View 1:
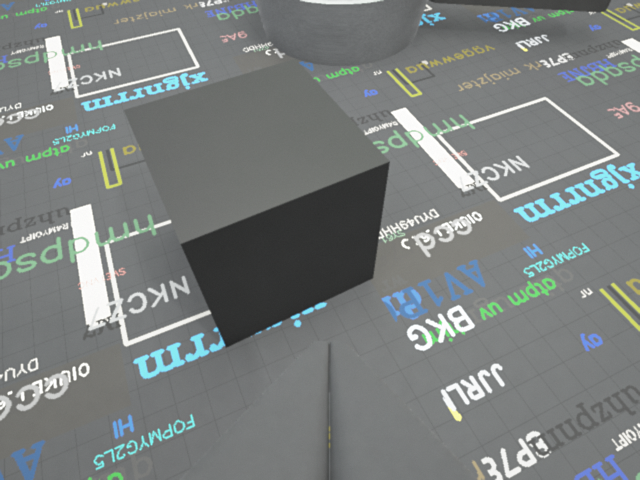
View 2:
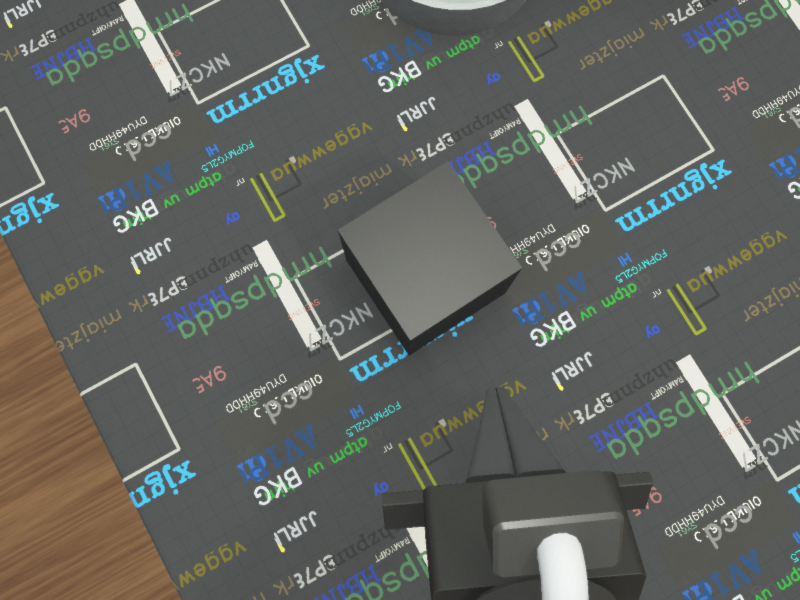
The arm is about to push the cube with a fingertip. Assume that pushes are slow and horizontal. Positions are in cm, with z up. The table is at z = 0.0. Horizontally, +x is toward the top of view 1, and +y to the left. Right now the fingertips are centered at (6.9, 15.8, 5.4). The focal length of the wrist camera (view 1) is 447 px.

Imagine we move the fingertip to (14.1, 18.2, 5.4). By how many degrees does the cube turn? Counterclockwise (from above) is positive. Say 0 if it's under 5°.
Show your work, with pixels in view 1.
The push goes from (329, 359) to (253, 151).
In view 1, it goes mostly up.
The center of mass is at (260, 202). Projected to the push's height, it's at (252, 155).
The push's line passes through the center of mass.
Pushing up, through the center of mass, slides it with almost no turn.
Answer: 0
